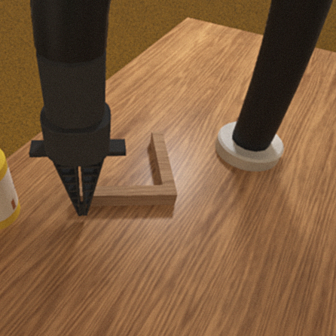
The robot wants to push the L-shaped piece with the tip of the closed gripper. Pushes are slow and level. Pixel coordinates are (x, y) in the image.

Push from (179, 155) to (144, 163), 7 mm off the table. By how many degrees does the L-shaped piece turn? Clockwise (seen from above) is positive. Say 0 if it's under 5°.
-17
